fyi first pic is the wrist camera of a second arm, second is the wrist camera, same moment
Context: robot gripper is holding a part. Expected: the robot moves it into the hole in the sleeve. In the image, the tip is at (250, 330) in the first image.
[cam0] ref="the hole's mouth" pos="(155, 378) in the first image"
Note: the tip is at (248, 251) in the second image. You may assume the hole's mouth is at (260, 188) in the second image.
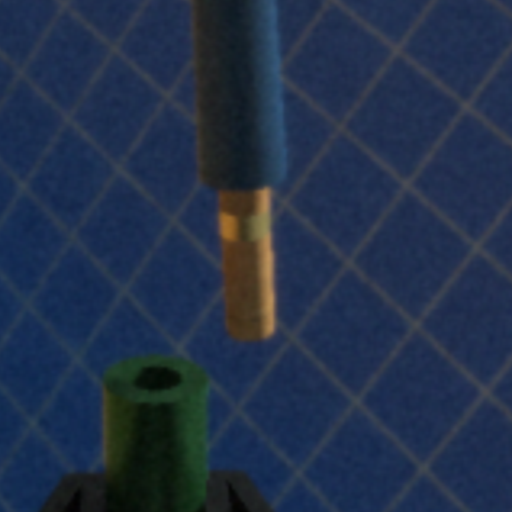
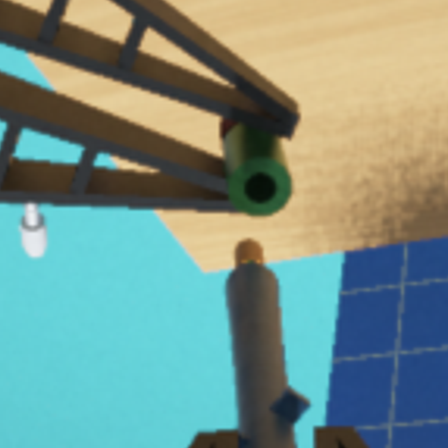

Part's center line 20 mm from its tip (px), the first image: (237, 80)
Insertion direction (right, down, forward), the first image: [-0.01, 0.87, 0.49]
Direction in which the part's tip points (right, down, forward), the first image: [0.06, 0.83, 0.55]
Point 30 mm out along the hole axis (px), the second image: (283, 295)
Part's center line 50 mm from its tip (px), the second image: (265, 431)
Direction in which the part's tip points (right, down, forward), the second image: [-0.08, -0.44, 0.89]
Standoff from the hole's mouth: 3.5 mm
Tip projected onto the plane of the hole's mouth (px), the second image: (246, 240)
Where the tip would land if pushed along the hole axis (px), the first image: (249, 371)
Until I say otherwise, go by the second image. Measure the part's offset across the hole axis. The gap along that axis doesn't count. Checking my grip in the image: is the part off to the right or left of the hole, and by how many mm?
Left, 2.9 mm
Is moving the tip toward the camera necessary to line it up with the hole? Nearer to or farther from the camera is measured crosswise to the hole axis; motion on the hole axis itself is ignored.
Yes
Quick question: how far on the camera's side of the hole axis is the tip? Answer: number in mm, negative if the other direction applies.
-6.6
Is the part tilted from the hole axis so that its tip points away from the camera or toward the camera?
Away
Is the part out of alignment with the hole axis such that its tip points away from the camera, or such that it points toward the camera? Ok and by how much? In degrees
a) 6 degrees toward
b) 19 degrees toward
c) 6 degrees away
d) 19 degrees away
c
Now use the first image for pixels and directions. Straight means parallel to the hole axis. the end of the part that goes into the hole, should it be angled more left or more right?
left
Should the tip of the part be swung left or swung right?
It should be swung left.
